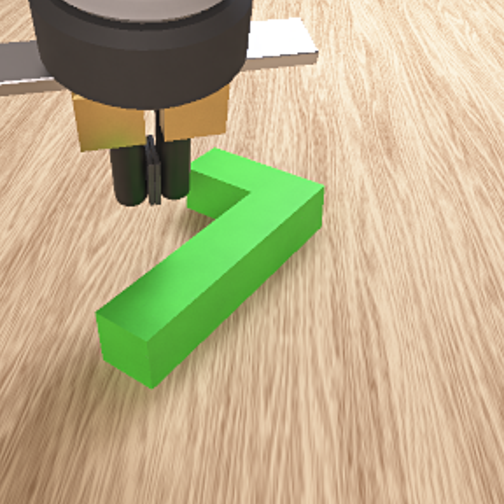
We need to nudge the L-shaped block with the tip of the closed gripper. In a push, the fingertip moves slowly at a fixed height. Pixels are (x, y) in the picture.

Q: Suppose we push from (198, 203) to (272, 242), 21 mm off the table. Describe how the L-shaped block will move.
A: It slides, and turns clockwise by about 30° (seen from above).
